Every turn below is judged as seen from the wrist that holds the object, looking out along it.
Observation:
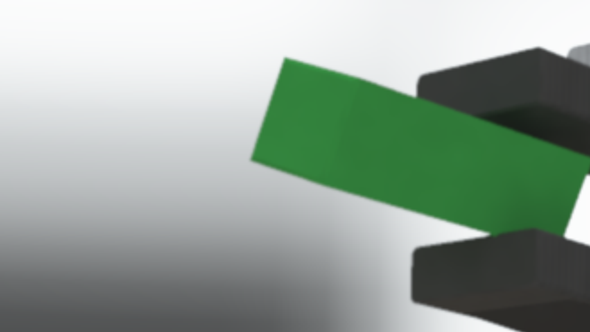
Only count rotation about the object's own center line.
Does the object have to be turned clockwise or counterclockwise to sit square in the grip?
Clockwise

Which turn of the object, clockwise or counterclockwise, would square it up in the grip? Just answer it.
Clockwise

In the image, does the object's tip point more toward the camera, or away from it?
Toward
